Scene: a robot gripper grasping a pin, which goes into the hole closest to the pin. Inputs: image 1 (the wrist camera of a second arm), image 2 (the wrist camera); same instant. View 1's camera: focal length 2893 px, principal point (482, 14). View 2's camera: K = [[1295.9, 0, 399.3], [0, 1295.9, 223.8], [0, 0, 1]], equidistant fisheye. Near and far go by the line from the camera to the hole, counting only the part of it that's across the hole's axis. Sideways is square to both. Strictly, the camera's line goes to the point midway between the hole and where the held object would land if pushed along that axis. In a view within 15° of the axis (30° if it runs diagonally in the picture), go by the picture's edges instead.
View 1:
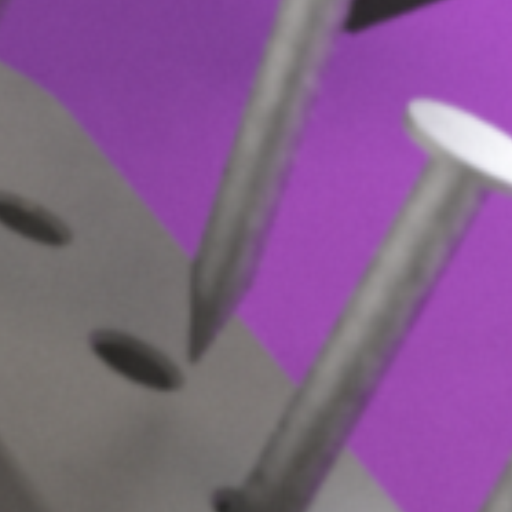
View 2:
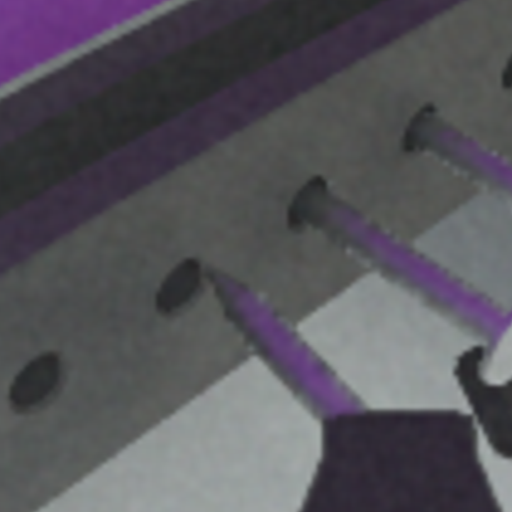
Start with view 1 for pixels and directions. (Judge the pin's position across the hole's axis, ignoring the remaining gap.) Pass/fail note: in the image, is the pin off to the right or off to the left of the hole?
Off to the right
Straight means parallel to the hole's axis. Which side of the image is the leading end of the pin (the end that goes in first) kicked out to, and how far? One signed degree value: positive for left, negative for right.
-10°
